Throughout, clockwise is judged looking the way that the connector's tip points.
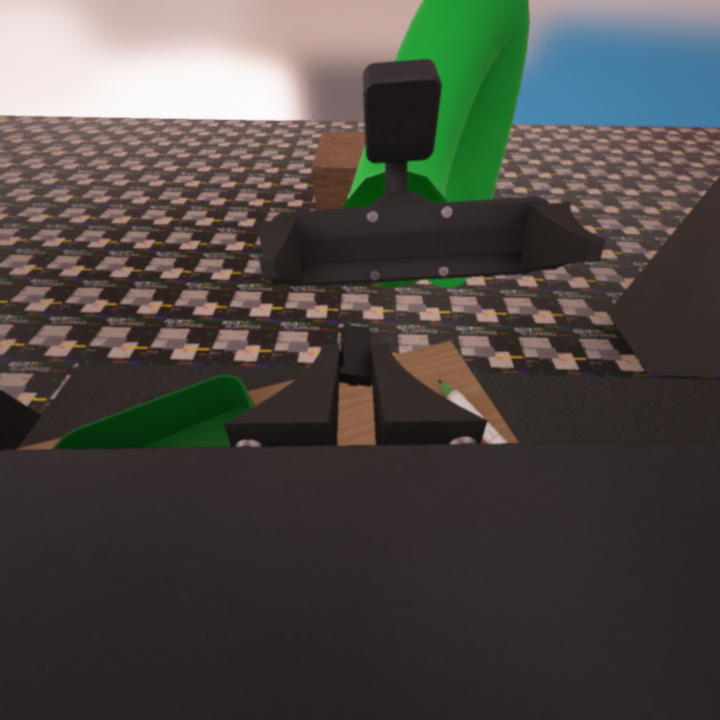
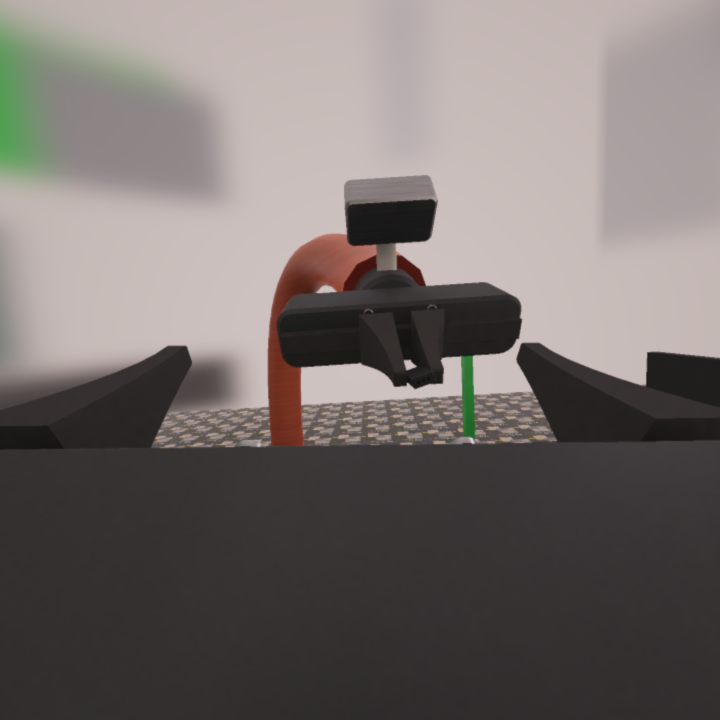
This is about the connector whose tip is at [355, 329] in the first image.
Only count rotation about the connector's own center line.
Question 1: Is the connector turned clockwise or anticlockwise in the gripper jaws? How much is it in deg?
16° clockwise
